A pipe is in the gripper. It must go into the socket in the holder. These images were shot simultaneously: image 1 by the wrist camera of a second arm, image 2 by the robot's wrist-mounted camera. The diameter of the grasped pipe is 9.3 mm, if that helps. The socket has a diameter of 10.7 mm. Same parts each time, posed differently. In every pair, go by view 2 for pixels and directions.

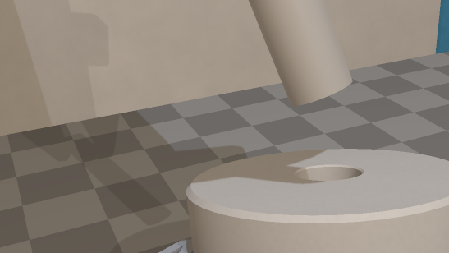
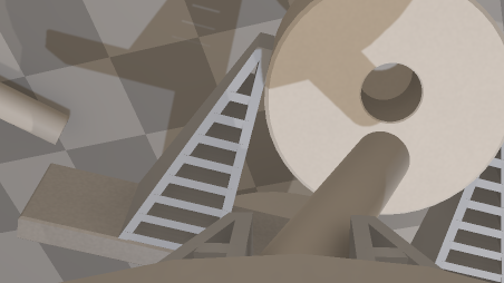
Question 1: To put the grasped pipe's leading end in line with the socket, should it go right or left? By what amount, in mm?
4.6 mm right
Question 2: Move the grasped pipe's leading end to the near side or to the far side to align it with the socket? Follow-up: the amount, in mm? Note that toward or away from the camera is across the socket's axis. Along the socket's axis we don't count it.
6.1 mm to the near side

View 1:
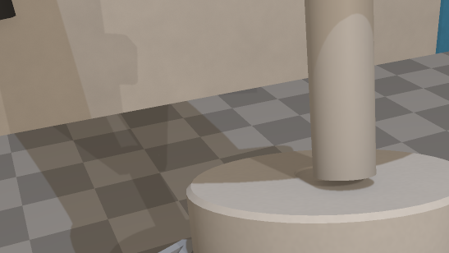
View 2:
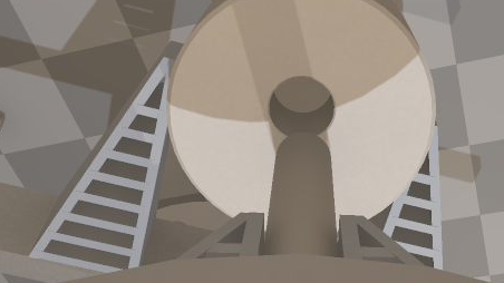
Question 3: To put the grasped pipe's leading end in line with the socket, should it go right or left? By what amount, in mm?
0.6 mm left
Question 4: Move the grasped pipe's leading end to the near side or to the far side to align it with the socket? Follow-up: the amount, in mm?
8.2 mm to the near side

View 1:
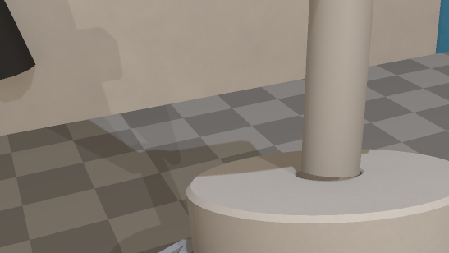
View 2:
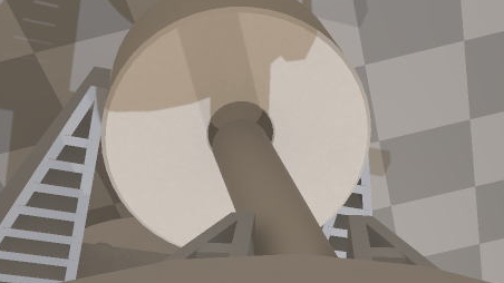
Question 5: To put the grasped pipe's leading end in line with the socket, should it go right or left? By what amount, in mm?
0.5 mm right
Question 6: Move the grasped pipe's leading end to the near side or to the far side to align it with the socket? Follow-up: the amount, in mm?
1.8 mm to the near side

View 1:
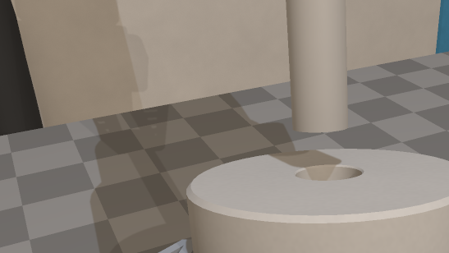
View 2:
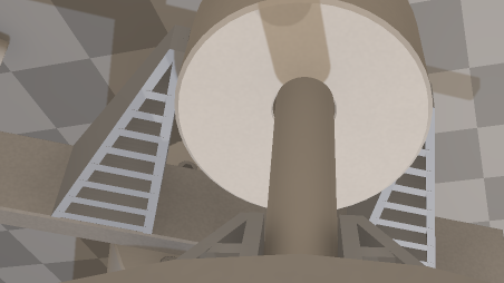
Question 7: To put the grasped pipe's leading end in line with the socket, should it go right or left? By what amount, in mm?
0.1 mm left
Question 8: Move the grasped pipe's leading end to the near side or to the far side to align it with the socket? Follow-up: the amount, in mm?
5.7 mm to the far side

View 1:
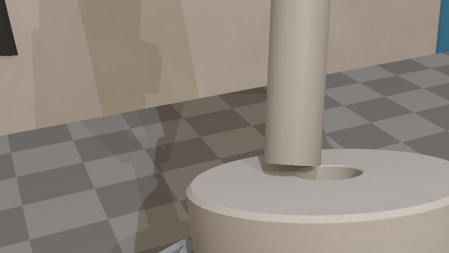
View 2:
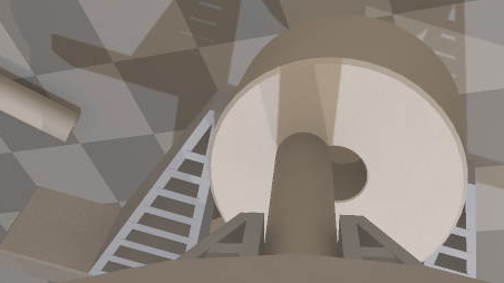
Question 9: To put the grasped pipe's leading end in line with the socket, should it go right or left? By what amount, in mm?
5.9 mm right
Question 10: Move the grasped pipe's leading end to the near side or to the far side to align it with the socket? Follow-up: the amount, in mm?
2.0 mm to the far side

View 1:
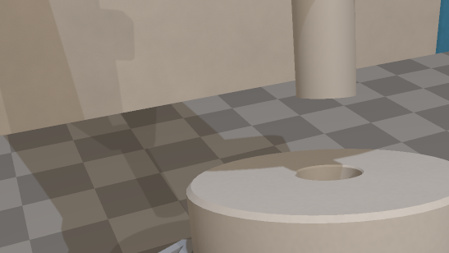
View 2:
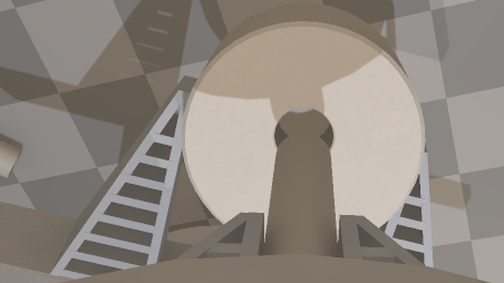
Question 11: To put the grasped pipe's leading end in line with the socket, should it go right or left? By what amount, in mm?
0.0 mm
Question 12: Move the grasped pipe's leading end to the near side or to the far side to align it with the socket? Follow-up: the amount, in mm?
0.0 mm
